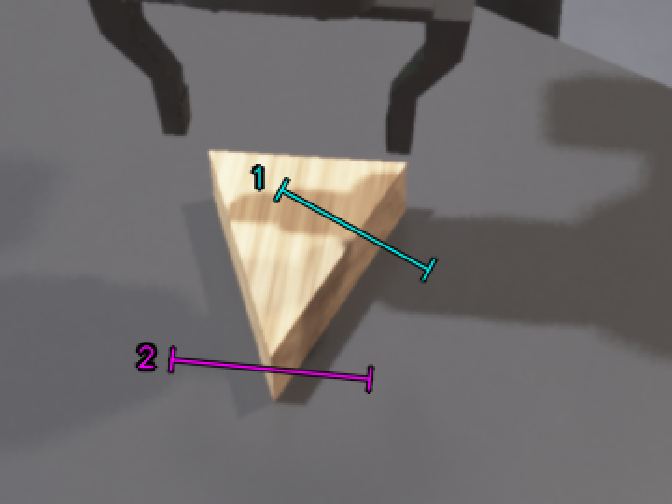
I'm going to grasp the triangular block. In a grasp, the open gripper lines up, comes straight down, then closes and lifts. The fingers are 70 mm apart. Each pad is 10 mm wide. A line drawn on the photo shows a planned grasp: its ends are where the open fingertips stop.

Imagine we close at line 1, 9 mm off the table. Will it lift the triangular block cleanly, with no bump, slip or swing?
No
